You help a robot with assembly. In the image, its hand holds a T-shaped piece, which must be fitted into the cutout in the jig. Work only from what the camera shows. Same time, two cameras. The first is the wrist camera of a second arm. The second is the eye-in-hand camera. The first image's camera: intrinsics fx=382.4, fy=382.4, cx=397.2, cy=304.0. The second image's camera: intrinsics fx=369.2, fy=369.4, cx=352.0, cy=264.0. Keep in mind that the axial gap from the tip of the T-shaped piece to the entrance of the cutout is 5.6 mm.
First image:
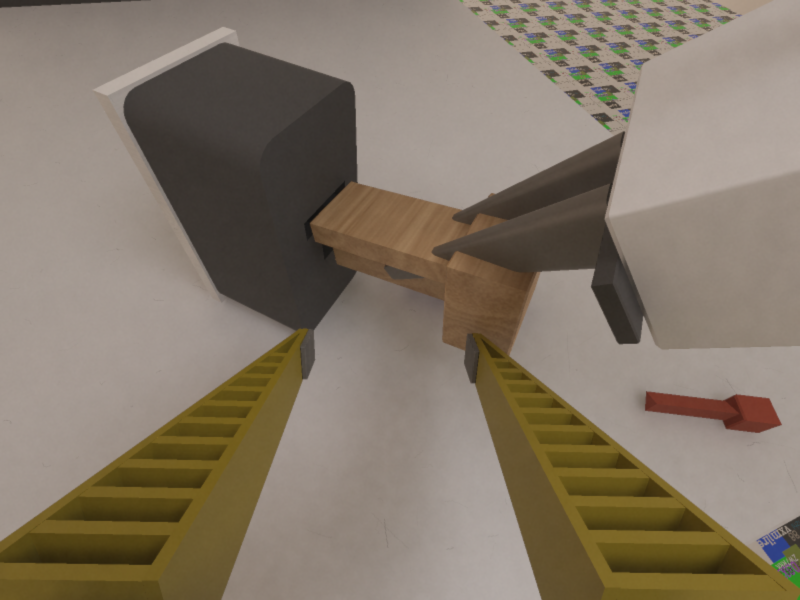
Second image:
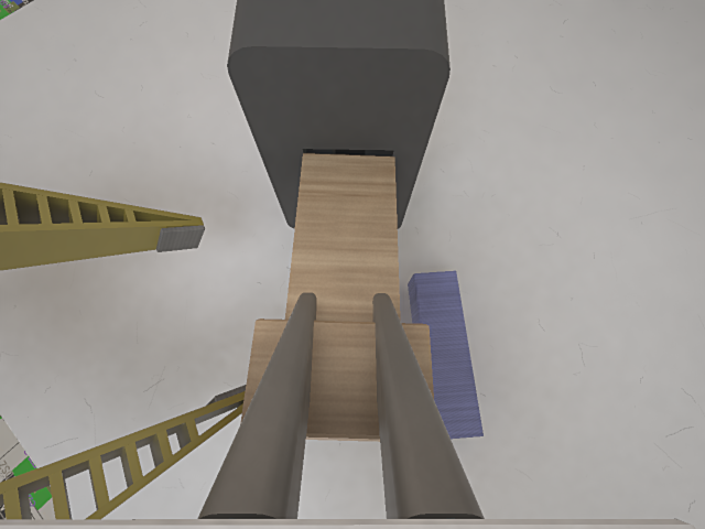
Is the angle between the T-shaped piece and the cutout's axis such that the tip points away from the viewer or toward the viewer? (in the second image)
away
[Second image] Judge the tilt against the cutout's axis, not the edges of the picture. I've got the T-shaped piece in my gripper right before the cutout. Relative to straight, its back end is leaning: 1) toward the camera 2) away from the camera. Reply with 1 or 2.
1
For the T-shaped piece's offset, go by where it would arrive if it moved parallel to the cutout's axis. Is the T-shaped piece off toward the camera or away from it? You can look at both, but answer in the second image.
toward
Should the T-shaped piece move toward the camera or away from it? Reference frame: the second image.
away
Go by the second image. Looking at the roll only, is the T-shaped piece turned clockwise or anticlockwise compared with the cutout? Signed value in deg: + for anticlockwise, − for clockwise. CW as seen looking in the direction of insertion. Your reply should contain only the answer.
-1
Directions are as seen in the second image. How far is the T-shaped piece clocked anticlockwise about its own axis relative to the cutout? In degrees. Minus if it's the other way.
-1
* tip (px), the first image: (336, 229)
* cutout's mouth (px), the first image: (328, 228)
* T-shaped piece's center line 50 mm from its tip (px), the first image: (411, 253)
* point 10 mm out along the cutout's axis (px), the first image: (342, 234)
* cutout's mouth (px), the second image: (348, 174)
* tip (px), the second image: (348, 182)
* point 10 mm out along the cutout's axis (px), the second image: (348, 191)
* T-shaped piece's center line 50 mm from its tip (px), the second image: (345, 271)
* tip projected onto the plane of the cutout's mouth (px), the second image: (348, 172)
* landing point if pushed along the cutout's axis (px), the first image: (328, 226)
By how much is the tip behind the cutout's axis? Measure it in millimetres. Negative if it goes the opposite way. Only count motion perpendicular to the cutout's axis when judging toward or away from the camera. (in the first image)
-1.0
